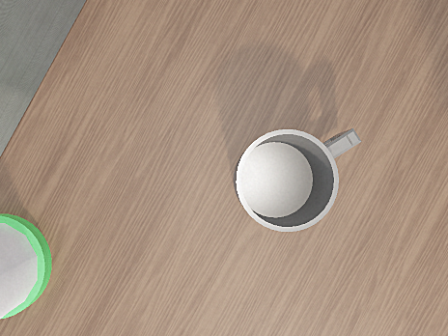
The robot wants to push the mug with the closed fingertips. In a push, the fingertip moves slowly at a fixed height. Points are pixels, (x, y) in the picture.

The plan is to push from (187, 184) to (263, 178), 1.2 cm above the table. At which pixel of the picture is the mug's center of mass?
(285, 176)

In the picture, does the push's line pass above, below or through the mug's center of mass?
Through it

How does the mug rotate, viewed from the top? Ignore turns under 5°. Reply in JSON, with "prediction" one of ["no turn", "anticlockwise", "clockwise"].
{"prediction": "no turn"}
